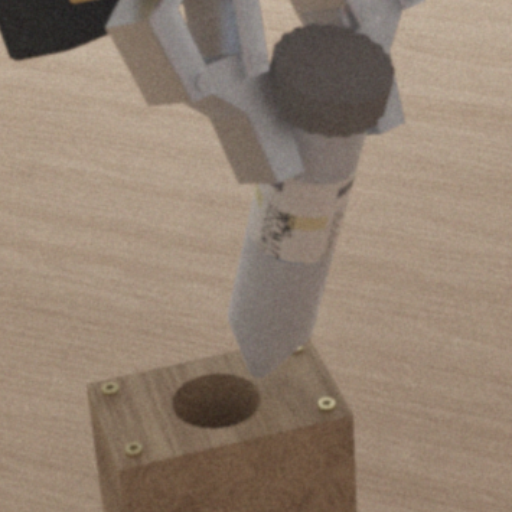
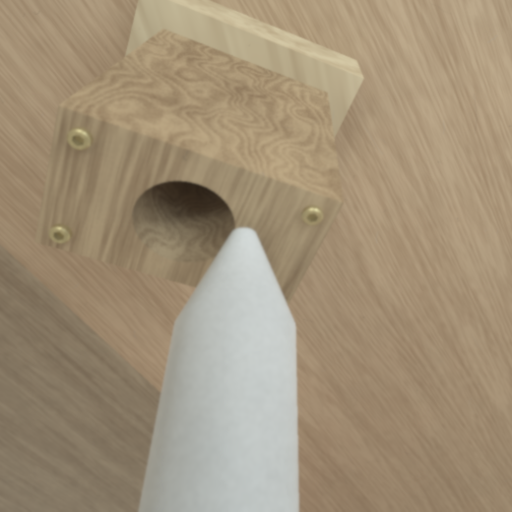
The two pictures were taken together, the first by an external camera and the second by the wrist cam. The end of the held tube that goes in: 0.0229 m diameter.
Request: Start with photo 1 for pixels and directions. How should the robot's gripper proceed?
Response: Swing the held tube's rear end 11 deg left and 13 deg away from the camera, pivoting on its tip. Move the held tube 11.9 mm left and 7.9 mm towards the camera. Then push it straight in.
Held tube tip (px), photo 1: [258, 369]
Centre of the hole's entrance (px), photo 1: [216, 400]
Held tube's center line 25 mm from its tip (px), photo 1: [273, 307]
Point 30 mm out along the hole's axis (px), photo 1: [208, 308]
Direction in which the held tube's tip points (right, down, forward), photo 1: [-0.13, 0.71, 0.69]
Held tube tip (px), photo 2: [243, 234]
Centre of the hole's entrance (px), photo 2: [184, 223]
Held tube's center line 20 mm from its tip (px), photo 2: [236, 325]
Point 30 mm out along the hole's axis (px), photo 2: [138, 338]
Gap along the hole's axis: 3.2 mm
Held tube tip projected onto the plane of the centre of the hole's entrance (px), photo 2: [245, 225]
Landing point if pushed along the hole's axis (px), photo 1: [259, 379]
